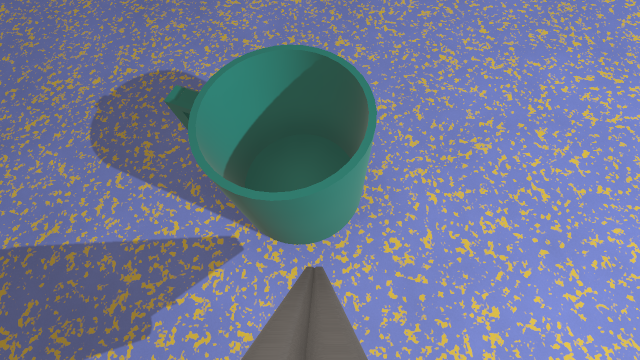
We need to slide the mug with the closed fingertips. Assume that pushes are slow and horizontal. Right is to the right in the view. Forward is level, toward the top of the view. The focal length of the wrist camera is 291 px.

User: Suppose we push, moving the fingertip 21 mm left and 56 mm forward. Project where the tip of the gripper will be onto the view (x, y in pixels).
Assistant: (278, 169)

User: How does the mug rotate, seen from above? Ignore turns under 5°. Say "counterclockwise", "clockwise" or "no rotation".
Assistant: clockwise

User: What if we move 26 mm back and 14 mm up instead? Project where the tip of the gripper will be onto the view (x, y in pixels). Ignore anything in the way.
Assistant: (311, 333)

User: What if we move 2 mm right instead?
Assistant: (318, 271)

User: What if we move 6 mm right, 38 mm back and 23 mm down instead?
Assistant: (329, 356)

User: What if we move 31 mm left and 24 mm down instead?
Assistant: (263, 277)
